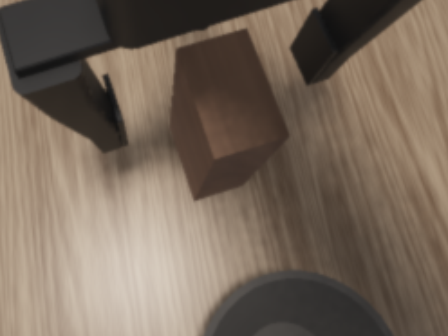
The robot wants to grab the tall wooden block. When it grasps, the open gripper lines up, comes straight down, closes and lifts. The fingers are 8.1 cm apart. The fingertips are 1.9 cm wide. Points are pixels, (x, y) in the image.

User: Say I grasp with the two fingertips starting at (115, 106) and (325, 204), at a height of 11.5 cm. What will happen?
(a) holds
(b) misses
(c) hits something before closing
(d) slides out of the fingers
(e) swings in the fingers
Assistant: d
